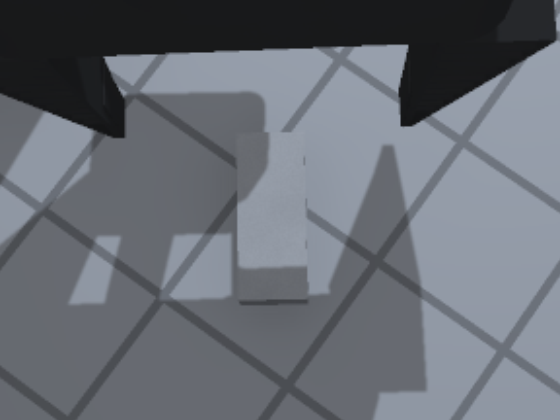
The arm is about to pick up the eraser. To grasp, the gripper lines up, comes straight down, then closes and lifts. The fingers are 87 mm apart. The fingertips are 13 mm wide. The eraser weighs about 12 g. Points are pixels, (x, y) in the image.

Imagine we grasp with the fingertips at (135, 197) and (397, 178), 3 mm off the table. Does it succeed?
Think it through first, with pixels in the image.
Way in: clear.
The fingers overlap it by 9 mm from their tips.
Width at the pads: 21 mm
Once gripped, the pads press on it head-on.
Weight: about 12 g
Center of mass: (272, 218), 11 mm horizontally from the middle of where it's gripped
The pads can hold that.
Answer: Yes
